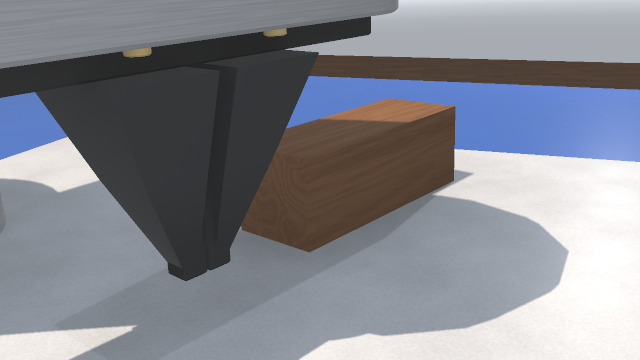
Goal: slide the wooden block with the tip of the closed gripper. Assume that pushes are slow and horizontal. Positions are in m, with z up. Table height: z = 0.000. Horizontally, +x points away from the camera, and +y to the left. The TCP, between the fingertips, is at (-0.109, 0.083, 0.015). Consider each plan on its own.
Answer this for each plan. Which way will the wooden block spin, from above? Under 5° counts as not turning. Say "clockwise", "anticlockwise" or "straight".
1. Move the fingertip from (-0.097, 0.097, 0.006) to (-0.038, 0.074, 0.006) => clockwise
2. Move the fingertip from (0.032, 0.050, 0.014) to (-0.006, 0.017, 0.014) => clockwise
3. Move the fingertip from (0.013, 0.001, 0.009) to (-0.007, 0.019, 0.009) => straight
